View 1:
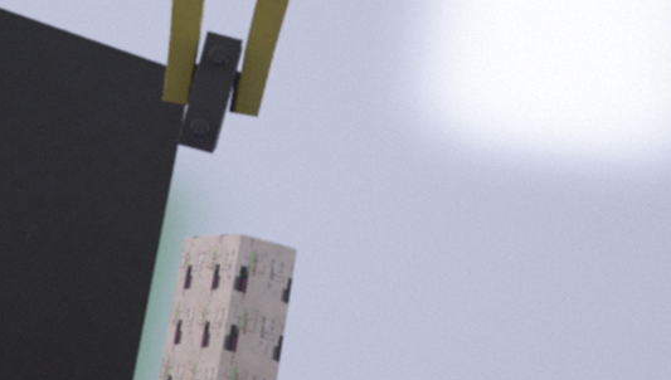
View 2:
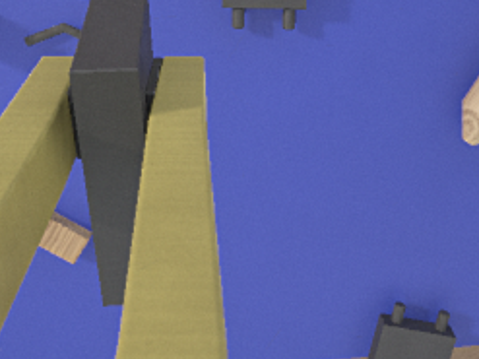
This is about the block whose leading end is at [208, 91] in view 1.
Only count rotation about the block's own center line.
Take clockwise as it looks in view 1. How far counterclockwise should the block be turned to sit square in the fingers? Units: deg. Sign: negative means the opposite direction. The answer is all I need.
4.9
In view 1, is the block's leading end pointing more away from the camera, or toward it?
Toward
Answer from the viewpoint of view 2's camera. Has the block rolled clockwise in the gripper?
No
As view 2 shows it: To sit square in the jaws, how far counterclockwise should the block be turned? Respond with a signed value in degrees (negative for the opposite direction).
-4.9
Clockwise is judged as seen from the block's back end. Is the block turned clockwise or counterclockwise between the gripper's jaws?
Counterclockwise
